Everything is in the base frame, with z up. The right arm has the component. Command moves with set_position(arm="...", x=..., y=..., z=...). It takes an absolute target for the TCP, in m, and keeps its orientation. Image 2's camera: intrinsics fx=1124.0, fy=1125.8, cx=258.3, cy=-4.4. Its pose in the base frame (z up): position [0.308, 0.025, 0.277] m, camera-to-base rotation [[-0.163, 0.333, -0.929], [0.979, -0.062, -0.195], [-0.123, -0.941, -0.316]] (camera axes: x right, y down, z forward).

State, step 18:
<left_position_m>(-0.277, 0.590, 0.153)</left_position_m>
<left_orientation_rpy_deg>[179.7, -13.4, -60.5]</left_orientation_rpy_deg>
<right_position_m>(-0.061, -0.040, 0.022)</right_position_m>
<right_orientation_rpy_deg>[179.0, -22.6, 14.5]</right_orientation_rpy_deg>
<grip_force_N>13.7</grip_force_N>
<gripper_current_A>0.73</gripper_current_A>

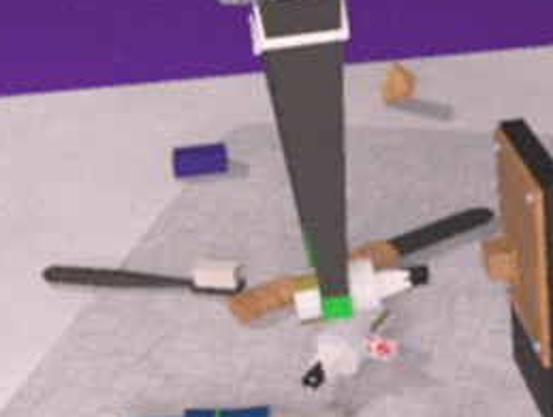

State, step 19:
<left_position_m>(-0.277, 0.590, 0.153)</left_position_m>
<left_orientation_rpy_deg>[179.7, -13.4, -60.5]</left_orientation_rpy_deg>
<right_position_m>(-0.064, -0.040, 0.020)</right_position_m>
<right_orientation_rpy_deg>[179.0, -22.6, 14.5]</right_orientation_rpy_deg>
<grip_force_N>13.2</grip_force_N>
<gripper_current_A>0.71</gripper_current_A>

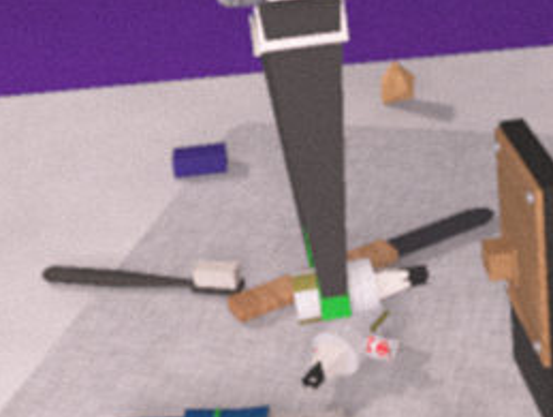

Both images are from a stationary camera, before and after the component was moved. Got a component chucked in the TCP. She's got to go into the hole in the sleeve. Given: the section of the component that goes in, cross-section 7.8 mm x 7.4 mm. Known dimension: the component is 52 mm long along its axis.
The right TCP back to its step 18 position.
set_position(arm="right", x=-0.061, y=-0.040, z=0.022)

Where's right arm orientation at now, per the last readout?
[179.0, -22.6, 14.5]
